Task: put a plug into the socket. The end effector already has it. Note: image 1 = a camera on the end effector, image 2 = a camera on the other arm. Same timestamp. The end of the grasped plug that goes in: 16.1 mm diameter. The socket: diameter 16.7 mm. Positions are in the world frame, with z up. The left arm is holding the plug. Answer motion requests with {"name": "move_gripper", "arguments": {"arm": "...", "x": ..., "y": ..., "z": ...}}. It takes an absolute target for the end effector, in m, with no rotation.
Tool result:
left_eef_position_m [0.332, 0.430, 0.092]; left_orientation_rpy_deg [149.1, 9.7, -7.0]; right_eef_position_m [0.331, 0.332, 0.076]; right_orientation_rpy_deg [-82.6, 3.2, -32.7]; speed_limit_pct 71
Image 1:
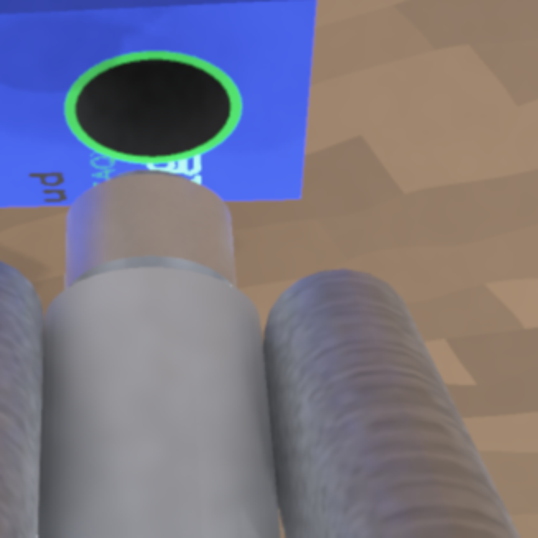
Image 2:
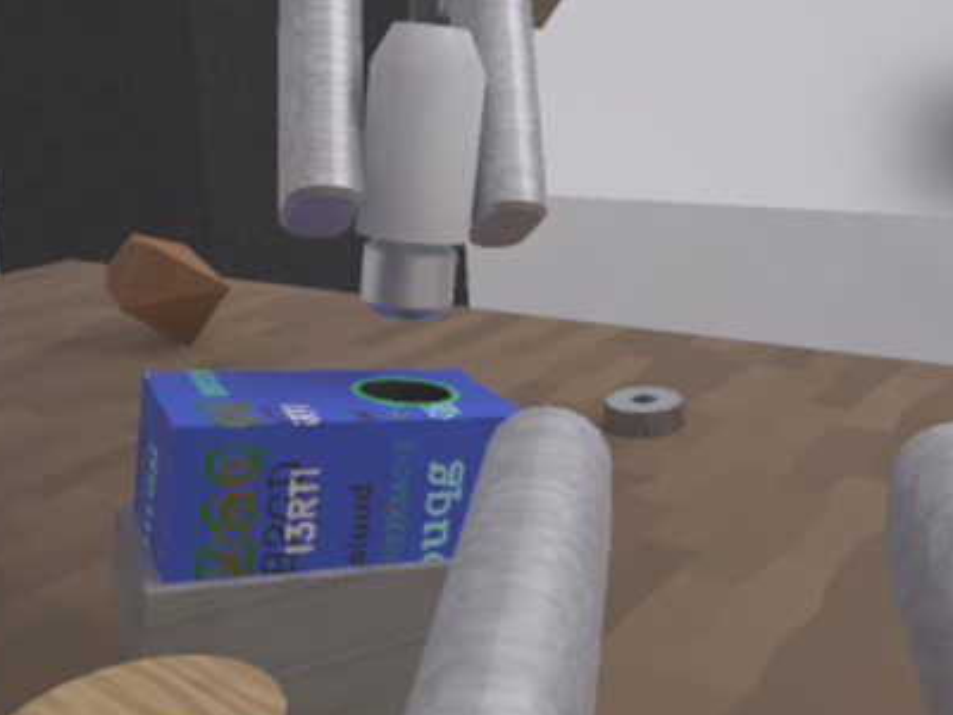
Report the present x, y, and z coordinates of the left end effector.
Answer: [0.332, 0.430, 0.092]
